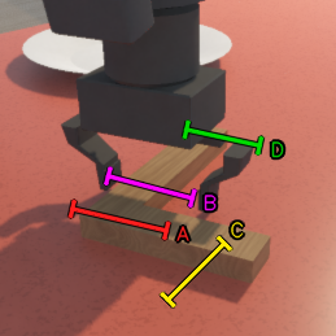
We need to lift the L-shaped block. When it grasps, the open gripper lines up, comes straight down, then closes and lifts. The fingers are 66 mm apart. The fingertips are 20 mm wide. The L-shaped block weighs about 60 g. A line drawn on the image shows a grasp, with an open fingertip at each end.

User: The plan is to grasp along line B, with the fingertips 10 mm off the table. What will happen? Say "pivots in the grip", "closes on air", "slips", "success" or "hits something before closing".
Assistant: success
